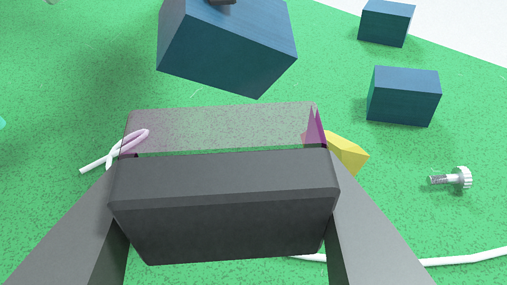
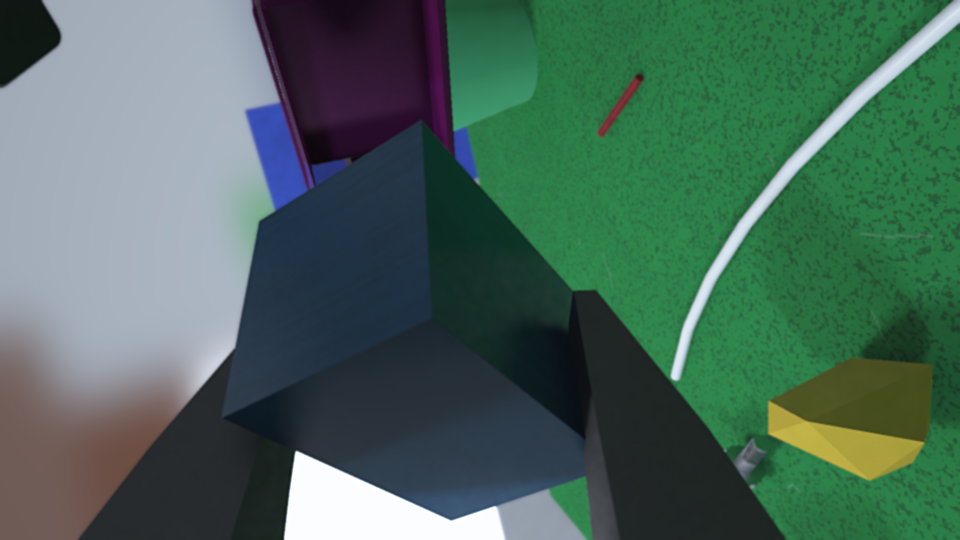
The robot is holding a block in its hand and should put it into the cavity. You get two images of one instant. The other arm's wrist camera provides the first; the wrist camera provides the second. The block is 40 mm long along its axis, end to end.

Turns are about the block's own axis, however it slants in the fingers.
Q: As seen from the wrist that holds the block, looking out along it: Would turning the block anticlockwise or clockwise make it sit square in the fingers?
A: clockwise

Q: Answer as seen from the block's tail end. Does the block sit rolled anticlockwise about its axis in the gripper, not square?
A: yes

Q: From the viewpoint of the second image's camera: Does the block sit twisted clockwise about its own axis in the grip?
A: no

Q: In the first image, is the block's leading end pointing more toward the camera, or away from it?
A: toward
